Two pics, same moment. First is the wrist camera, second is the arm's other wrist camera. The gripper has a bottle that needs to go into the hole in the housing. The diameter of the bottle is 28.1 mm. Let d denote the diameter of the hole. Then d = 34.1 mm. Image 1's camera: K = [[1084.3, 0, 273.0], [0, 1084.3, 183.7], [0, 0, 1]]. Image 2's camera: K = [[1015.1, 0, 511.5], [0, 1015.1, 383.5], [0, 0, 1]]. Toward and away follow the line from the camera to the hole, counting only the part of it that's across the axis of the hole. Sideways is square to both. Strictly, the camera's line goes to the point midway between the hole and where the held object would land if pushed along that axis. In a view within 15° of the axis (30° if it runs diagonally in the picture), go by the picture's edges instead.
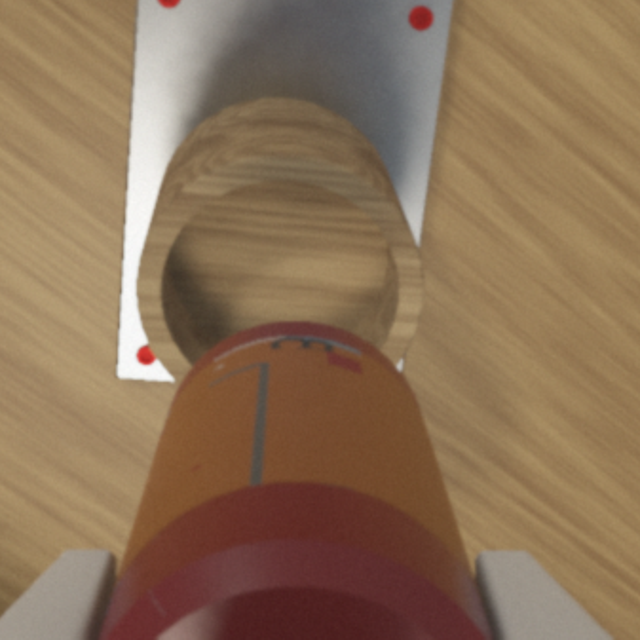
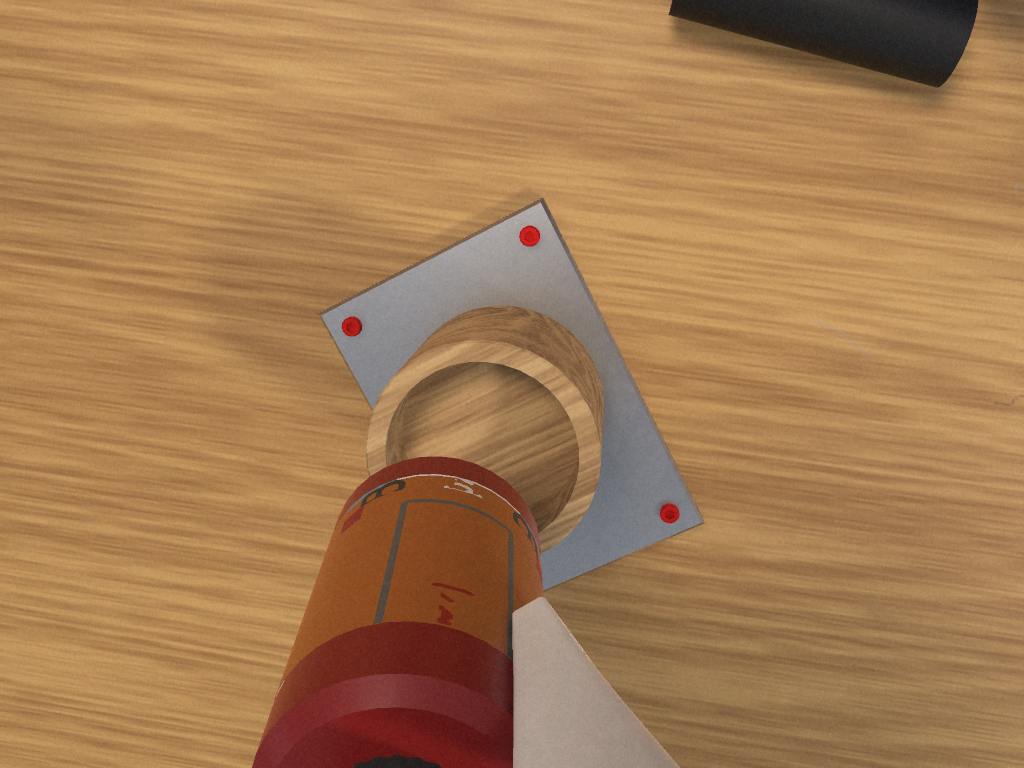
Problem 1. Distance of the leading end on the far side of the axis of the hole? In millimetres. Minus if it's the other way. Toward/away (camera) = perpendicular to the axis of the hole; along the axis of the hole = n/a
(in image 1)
1

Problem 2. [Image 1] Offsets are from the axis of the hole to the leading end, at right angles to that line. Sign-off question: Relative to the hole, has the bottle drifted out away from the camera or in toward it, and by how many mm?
Out away from the camera, 1 mm

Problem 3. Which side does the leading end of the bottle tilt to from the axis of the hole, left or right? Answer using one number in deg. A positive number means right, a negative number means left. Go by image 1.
1.4

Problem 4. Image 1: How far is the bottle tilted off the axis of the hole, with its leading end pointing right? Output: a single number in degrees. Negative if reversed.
1.4

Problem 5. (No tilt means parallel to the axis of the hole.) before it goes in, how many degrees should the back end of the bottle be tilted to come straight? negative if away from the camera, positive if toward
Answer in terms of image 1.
-7.9°

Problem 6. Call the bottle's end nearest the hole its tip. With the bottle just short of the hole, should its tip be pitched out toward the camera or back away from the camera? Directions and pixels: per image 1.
Out toward the camera
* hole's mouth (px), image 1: [280, 294]
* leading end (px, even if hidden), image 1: [294, 439]
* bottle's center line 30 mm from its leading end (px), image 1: [295, 586]
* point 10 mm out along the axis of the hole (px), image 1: [281, 323]
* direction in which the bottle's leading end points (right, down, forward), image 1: [0.02, -0.17, 0.99]
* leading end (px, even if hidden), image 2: [438, 543]
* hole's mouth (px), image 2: [481, 457]
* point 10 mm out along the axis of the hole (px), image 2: [473, 476]
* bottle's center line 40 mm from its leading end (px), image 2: [410, 737]
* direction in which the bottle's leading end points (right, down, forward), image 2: [0.00, -0.34, 0.94]
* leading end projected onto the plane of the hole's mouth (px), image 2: [475, 456]
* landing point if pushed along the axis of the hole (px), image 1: [285, 298]
